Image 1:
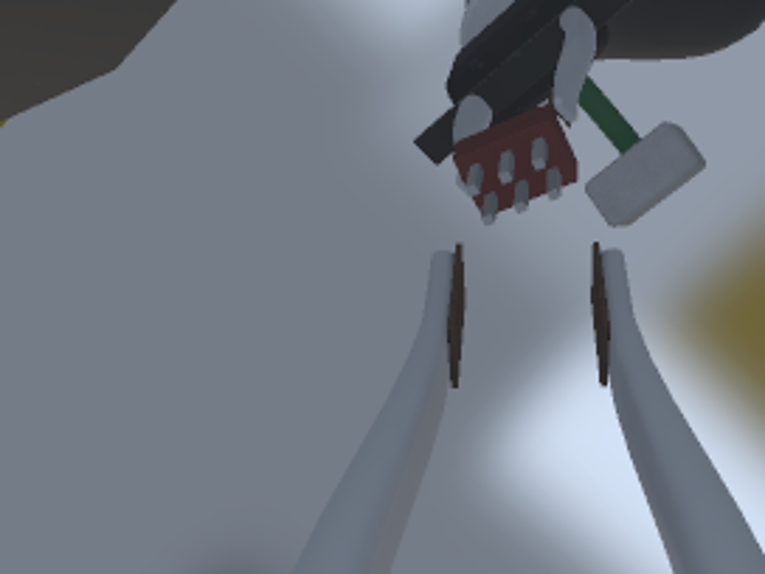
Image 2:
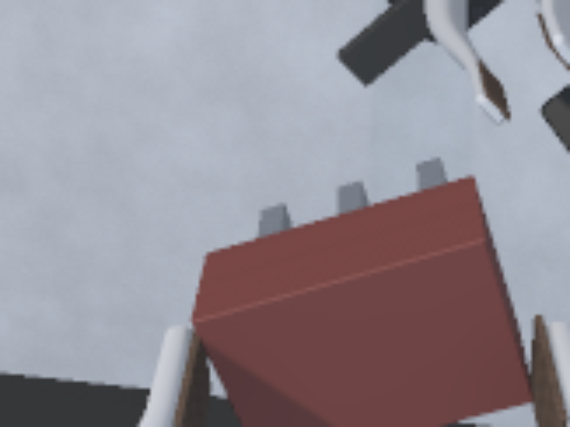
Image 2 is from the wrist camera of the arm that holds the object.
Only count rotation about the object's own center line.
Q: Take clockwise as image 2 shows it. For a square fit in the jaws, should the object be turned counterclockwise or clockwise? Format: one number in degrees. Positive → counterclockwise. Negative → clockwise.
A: -17
